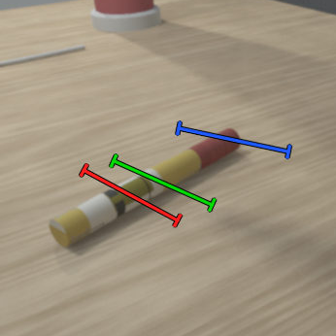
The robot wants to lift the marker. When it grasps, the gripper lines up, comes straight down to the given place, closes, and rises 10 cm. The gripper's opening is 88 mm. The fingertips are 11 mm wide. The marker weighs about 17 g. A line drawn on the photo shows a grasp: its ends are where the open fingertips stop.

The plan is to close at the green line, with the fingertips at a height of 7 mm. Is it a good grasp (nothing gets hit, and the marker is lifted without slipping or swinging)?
Yes.
